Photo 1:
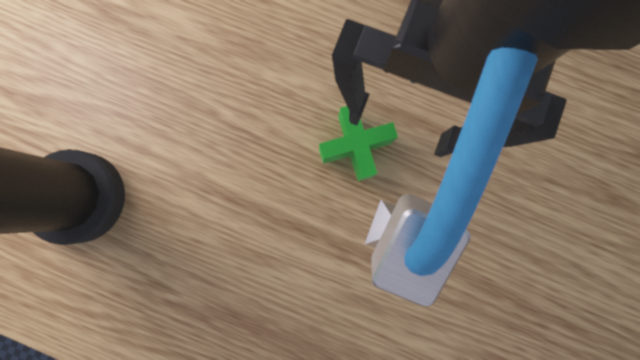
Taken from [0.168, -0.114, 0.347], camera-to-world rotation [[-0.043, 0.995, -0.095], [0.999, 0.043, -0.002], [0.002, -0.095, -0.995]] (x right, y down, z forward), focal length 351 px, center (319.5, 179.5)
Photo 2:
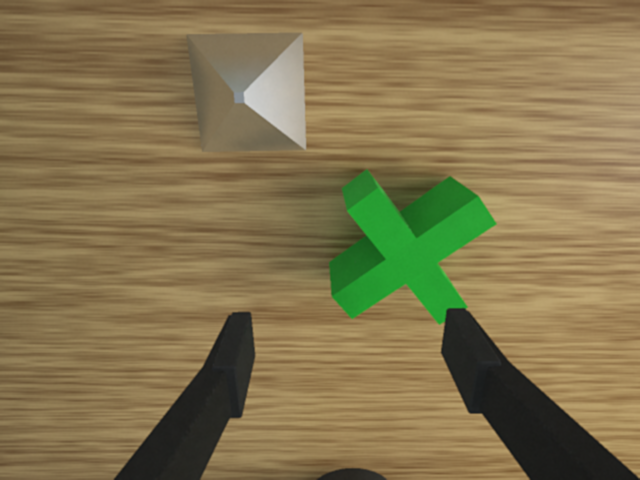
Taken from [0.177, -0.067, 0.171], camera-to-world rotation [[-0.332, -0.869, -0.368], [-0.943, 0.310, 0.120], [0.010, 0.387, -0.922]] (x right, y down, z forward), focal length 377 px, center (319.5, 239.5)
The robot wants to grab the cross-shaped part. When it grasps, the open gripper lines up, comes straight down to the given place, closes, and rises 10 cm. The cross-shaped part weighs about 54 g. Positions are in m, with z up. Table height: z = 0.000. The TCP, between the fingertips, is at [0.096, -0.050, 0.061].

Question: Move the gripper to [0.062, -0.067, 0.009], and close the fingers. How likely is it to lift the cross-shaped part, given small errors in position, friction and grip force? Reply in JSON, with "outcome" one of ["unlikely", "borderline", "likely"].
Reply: {"outcome": "unlikely"}

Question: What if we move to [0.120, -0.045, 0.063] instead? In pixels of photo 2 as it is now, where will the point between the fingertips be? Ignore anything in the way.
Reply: [312, 283]

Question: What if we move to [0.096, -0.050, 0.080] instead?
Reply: [353, 371]

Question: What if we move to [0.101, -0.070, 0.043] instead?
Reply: [389, 279]
